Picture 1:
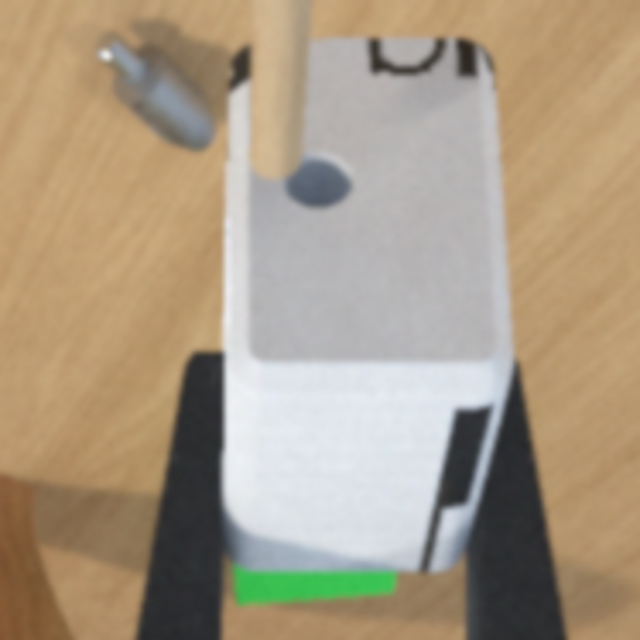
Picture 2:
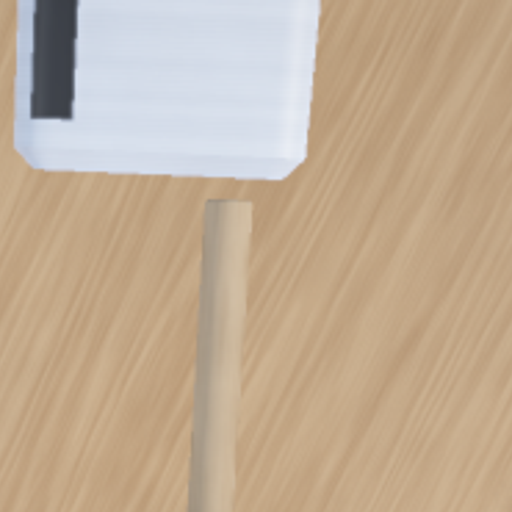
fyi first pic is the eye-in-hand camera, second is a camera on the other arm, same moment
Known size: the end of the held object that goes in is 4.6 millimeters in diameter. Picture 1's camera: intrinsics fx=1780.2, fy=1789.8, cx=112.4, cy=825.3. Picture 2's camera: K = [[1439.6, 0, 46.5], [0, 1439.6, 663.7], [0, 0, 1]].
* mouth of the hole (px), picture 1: [318, 180]
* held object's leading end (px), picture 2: [228, 200]
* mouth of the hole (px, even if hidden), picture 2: [190, 171]
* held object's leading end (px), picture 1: [275, 158]
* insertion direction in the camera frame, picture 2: [0.04, -0.94, -0.34]
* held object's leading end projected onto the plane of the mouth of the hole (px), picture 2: [231, 173]
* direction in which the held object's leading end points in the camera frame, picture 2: [0.03, -0.97, -0.26]
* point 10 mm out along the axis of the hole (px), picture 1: [325, 93]
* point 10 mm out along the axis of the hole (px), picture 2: [182, 280]
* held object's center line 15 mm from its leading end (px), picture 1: [281, 33]
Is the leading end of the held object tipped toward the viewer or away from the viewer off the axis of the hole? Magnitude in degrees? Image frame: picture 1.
away, 5°
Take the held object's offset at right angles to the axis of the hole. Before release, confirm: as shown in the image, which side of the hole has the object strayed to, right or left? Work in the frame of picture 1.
Left
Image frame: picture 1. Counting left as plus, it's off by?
3.9 mm
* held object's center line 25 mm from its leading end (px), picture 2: [212, 464]
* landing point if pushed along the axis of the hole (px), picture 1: [274, 179]
